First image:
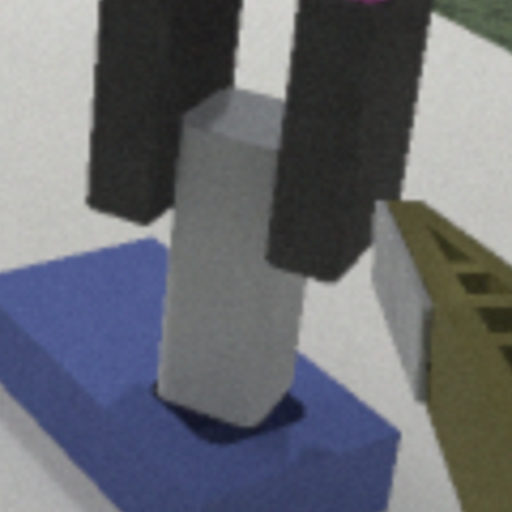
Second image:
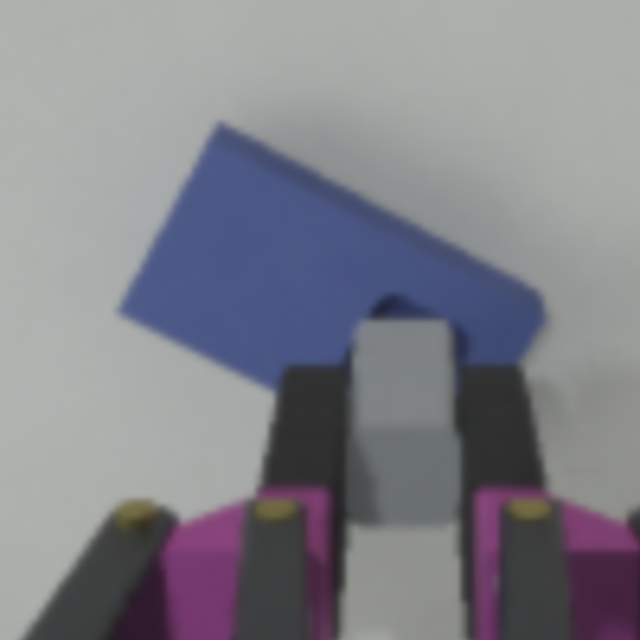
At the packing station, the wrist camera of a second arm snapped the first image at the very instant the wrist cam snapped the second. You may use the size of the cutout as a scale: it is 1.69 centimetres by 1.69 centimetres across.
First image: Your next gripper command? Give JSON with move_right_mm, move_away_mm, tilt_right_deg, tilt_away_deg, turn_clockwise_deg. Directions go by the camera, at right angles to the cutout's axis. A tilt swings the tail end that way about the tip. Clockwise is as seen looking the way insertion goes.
{"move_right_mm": 0.6, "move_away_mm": 0.2, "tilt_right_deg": 0, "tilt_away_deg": 0, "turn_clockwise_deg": 29}
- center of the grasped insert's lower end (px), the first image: (225, 385)
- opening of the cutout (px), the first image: (227, 399)
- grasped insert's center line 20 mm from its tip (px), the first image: (240, 252)
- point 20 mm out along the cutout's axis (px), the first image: (243, 268)
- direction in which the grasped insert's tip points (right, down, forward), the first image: [-0.08, 0.90, 0.42]
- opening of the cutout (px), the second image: (405, 355)
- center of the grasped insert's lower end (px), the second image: (402, 363)
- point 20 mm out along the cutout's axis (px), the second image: (406, 408)
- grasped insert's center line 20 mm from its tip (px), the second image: (402, 417)
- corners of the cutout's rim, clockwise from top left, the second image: (384, 287), (478, 336), (426, 422), (333, 374)
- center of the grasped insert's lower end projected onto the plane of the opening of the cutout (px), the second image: (402, 357)
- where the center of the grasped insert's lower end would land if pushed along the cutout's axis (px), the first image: (223, 399)
